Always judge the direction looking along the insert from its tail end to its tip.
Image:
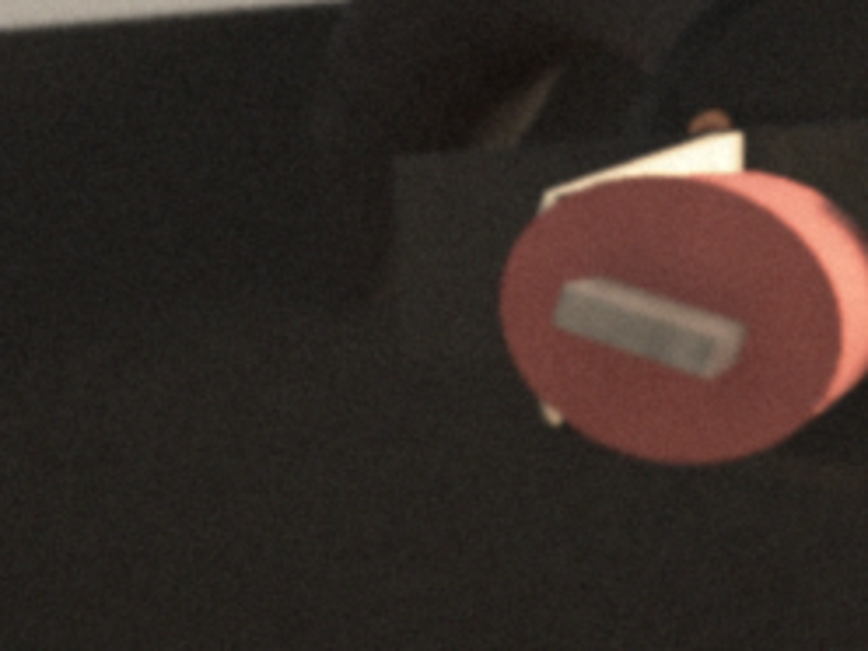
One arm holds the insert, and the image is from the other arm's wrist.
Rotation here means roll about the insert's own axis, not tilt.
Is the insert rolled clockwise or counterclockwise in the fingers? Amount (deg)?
21° counterclockwise
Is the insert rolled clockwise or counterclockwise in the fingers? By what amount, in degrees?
21° counterclockwise
